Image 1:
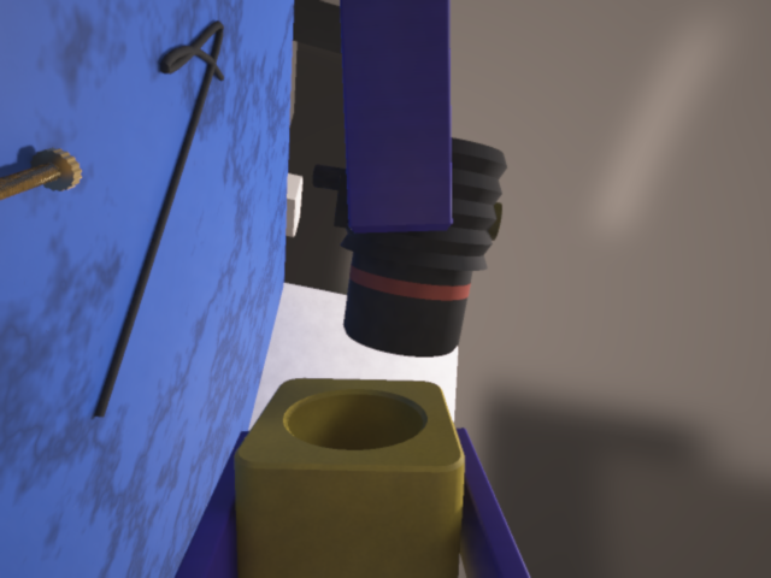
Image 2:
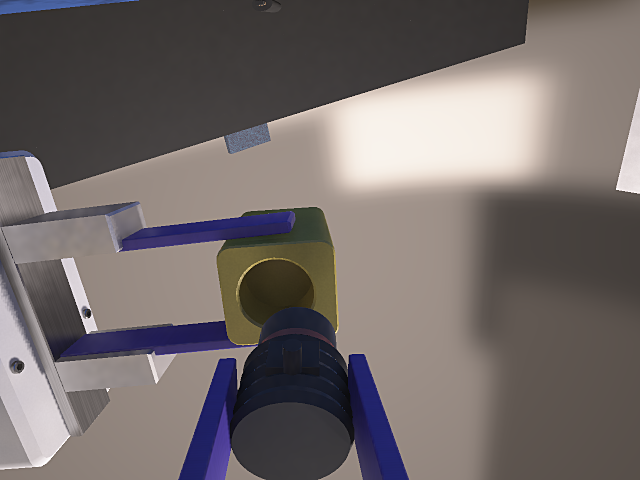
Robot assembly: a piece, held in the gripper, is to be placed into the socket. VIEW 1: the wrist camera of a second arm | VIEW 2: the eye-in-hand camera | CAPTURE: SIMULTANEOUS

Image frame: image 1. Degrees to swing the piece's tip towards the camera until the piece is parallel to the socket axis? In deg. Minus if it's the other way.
+3.1
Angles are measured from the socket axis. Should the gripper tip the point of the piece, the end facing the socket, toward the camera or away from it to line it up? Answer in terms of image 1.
Toward the camera
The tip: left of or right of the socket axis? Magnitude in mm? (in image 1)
Right, 9.1 mm
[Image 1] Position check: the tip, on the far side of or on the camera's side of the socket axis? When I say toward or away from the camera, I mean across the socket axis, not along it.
Far side
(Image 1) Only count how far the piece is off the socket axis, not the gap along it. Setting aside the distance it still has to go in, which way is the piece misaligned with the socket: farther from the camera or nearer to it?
Farther
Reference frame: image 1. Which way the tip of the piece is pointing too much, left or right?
It points too much to the left.
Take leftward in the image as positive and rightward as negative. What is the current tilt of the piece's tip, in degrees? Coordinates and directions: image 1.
7.2°
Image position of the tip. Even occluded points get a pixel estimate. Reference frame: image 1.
(400, 337)
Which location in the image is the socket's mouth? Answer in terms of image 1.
(356, 414)
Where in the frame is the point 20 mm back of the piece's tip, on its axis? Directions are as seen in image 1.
(414, 247)
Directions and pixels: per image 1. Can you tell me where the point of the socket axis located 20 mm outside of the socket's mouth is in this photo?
(357, 322)
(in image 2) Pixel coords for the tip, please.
(298, 336)
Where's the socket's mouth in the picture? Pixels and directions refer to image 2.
(276, 295)
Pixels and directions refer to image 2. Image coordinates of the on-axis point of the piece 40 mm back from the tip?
(291, 441)
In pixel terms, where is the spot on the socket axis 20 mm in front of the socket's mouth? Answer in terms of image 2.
(273, 322)
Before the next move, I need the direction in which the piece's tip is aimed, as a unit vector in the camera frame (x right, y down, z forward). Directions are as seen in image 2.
[-0.01, -0.42, 0.91]
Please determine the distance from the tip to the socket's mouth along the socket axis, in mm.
15.2 mm
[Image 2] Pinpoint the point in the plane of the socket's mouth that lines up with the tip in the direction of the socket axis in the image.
(298, 315)
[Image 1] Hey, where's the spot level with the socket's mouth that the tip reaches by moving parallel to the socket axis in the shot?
(398, 402)
